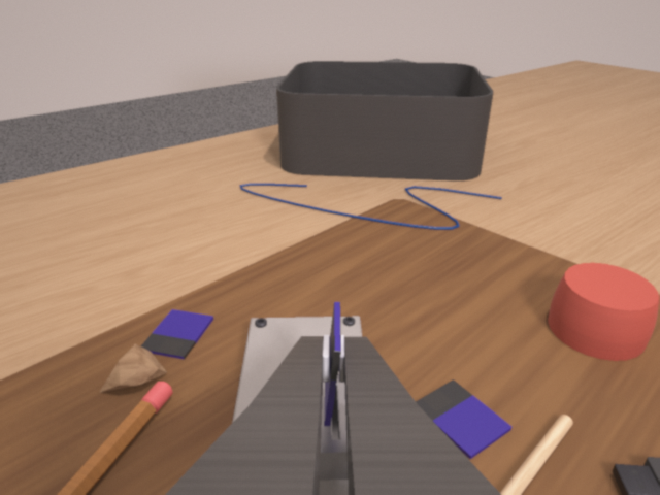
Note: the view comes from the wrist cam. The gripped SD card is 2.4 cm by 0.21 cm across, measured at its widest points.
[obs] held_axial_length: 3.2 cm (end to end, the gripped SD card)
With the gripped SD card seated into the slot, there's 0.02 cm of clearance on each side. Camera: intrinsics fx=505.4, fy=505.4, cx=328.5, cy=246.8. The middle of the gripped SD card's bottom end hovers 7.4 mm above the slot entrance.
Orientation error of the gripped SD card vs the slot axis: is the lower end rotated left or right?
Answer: Left
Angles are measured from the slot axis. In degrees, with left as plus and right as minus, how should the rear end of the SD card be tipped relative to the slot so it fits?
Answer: +5.9°
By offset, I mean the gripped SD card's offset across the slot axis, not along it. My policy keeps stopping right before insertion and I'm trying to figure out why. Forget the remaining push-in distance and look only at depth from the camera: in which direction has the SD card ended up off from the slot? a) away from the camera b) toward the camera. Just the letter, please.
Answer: b
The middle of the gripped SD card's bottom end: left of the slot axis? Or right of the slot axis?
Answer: Left
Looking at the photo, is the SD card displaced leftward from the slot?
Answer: Yes
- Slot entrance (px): (335, 410)
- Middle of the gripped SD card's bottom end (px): (327, 398)
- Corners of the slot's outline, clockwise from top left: (330, 384), (337, 384), (339, 438), (332, 438)
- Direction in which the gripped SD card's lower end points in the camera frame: [-0.10, 0.86, 0.50]
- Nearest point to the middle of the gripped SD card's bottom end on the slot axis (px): (335, 394)
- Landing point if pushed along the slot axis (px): (327, 413)
